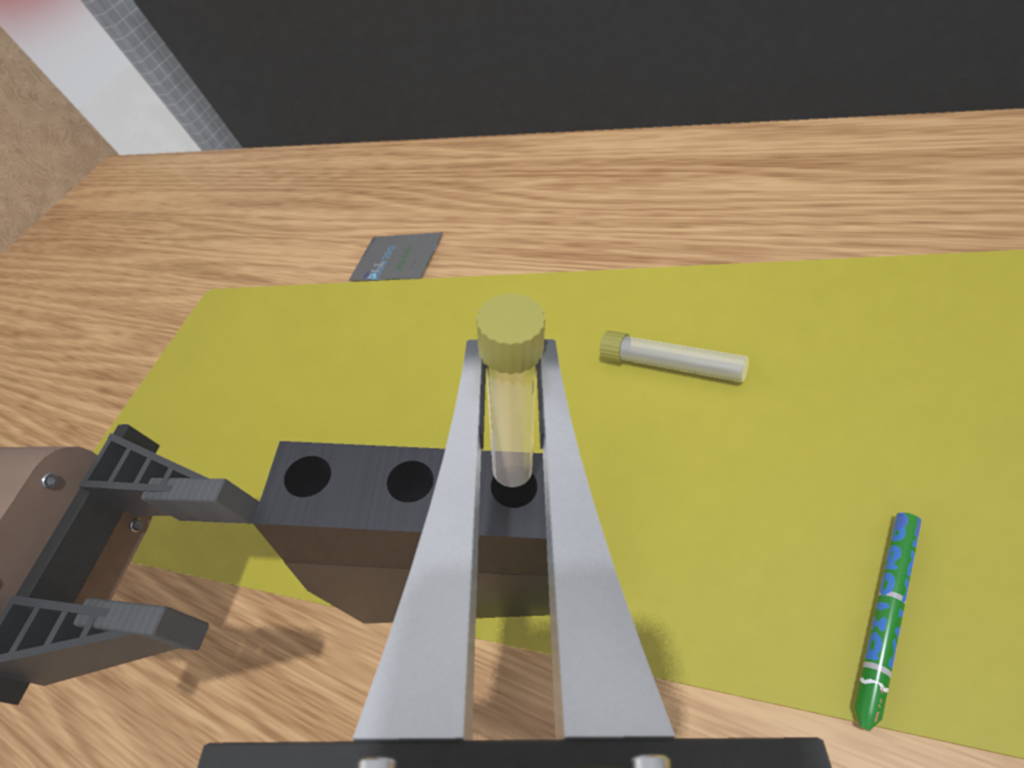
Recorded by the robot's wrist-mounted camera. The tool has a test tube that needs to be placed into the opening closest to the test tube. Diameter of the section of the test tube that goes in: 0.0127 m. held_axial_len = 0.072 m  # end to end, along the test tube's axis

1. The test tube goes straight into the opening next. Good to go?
Yes. It's lined up and straight, so push it straight in.
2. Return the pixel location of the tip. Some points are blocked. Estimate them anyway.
(512,470)
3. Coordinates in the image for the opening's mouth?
(514,486)
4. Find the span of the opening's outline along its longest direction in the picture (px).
47 px
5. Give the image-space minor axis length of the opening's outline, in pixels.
42 px
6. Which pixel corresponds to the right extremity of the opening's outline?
(537,486)
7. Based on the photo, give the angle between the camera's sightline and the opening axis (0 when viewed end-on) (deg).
27°
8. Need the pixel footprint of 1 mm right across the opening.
3.0
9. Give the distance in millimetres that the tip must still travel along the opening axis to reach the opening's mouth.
11 mm
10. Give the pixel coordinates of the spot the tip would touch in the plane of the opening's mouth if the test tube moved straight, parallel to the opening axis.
(512,485)
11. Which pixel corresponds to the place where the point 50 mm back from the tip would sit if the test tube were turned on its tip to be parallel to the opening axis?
(511,376)
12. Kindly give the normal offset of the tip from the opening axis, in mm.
1 mm
